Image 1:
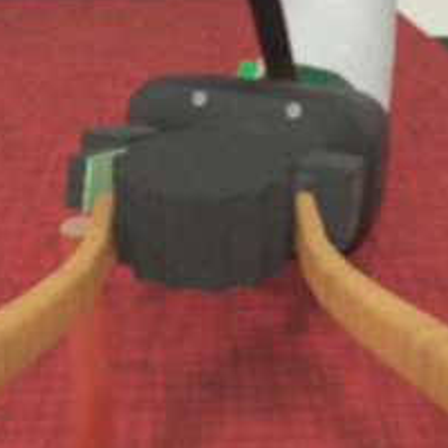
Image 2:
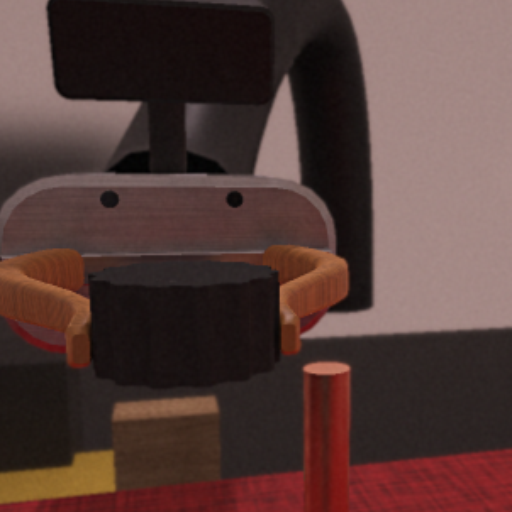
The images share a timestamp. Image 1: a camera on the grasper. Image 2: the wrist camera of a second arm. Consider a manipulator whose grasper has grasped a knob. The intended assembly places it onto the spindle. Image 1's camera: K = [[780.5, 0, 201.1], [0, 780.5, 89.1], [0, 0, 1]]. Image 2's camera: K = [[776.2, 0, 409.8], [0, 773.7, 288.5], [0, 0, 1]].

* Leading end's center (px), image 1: (204, 245)
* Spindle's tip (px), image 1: (81, 226)
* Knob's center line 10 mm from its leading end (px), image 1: (203, 193)
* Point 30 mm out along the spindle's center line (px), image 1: (72, 71)
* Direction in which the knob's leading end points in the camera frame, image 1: [0.01, 0.96, 0.30]
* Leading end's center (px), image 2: (189, 363)
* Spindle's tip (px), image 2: (326, 368)
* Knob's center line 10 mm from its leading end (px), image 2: (187, 307)
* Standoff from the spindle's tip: 0 mm
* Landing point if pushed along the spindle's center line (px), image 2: (189, 364)
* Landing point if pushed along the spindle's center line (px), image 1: (204, 246)
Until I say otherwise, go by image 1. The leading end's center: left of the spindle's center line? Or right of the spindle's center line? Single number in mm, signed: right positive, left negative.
22
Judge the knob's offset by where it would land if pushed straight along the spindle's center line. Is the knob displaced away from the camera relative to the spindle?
No
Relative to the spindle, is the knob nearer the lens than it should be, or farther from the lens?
Nearer
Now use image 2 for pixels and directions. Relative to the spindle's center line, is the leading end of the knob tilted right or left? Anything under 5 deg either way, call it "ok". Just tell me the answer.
ok
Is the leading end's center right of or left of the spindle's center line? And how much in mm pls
24 mm left
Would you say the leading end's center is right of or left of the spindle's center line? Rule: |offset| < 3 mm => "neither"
Left
